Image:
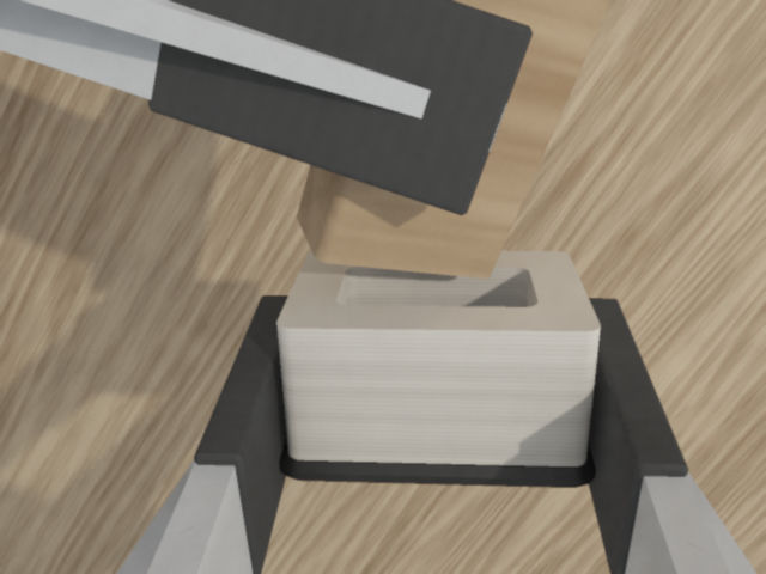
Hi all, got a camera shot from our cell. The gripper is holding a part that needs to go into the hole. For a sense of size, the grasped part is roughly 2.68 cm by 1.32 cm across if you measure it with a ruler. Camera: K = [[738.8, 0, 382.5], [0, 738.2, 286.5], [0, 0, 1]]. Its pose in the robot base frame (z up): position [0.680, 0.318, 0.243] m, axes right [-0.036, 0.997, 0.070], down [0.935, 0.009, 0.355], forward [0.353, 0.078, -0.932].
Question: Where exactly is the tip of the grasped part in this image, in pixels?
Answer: (394,246)

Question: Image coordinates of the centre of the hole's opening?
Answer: (436,285)

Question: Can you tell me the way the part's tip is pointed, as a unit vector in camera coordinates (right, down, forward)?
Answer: [-0.30, 0.83, 0.48]

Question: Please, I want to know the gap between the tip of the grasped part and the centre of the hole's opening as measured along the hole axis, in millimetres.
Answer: 6.0

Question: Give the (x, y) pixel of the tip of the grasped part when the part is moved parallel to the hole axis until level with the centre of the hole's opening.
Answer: (395,284)

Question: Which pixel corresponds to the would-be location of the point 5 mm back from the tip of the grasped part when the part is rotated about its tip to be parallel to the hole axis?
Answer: (394,212)

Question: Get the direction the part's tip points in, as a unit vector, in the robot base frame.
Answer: [0.95, -0.25, -0.17]

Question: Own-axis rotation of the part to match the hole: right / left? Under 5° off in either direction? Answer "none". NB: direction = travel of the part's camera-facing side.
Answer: left

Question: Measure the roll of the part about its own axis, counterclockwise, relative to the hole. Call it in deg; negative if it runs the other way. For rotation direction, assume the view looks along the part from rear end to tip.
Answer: 24

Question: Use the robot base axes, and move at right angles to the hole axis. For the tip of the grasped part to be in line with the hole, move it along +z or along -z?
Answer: +z

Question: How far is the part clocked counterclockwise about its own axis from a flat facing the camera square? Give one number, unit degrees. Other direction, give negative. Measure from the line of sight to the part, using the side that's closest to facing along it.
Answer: 28

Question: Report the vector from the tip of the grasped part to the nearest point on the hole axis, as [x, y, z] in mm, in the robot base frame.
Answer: [-0.3, 5.9, 0.9]

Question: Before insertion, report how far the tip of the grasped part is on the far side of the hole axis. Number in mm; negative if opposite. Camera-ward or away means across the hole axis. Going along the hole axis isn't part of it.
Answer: 0.3

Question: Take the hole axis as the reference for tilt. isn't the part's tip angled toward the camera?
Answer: no

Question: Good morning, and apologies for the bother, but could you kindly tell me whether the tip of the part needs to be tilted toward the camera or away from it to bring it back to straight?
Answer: Toward

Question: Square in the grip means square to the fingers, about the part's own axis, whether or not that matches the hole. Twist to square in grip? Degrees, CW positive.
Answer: +29°

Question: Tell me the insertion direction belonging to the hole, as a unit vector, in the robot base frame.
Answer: [1.00, 0.06, -0.05]
